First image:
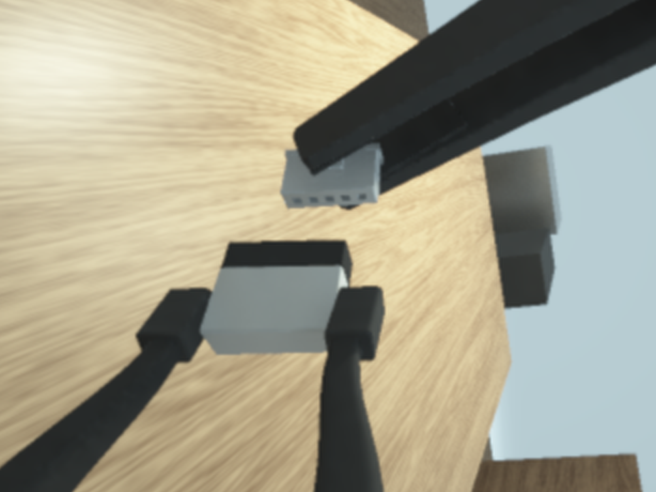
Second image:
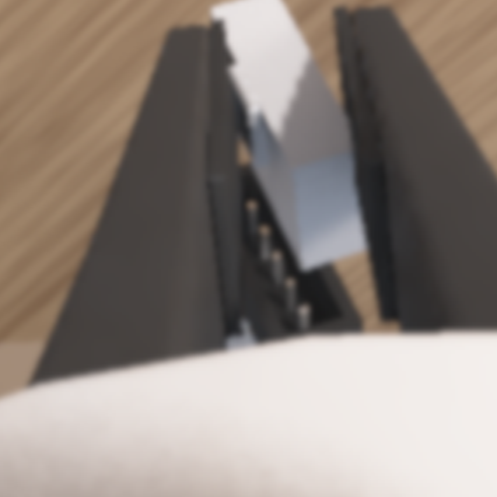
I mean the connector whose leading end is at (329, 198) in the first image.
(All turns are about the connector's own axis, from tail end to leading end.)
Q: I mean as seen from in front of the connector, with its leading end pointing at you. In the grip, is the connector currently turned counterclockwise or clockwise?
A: clockwise
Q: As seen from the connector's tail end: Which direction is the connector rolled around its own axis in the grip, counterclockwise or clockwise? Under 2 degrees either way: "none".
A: counterclockwise
